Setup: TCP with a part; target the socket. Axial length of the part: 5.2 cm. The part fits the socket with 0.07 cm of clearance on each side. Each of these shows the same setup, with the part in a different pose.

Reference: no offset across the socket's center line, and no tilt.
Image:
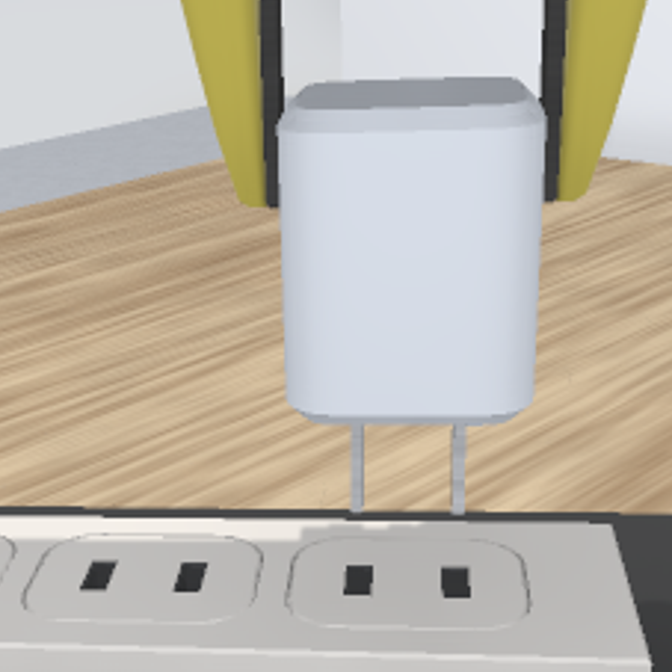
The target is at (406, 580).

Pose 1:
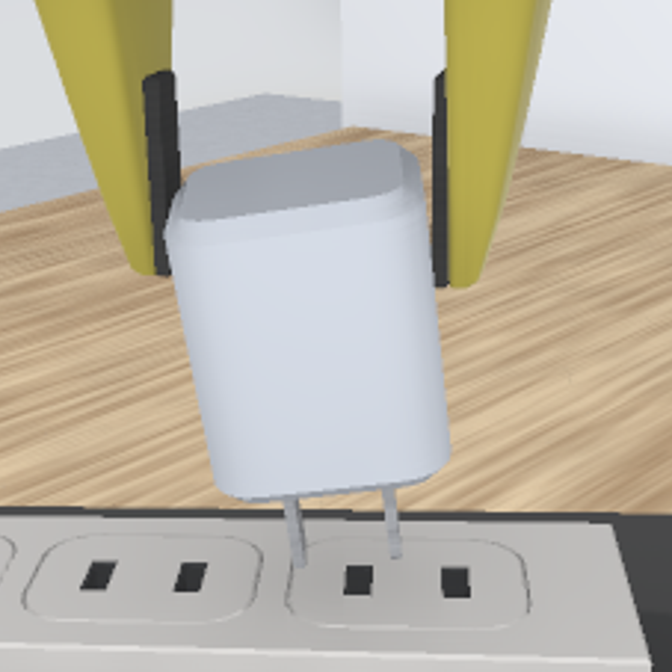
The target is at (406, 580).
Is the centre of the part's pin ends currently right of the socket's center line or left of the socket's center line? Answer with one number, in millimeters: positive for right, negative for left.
-7.8
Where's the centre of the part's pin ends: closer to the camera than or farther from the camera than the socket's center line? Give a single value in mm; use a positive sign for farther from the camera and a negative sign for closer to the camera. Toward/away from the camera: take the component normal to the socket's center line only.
1.9
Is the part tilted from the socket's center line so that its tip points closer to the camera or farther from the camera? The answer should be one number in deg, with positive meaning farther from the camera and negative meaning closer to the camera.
7

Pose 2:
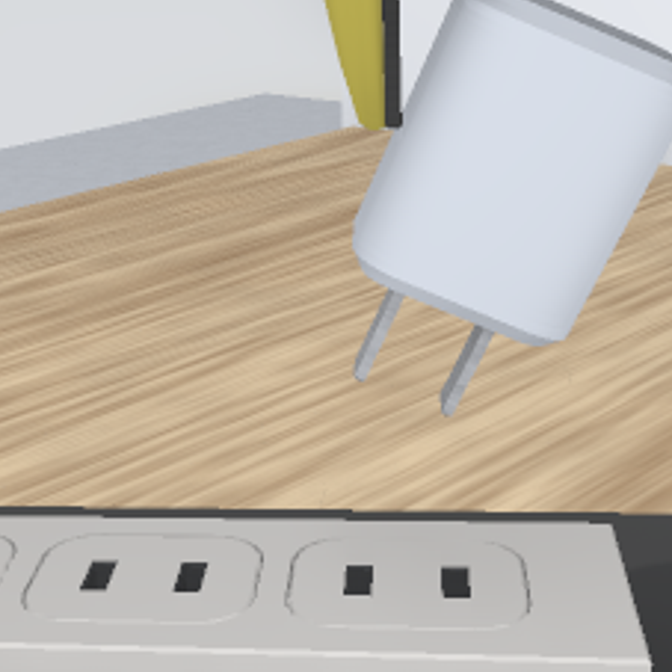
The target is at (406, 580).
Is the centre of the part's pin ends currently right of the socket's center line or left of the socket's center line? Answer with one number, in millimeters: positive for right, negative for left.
-0.9
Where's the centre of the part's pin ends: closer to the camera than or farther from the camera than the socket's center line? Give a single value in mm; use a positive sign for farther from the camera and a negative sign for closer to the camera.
14.6
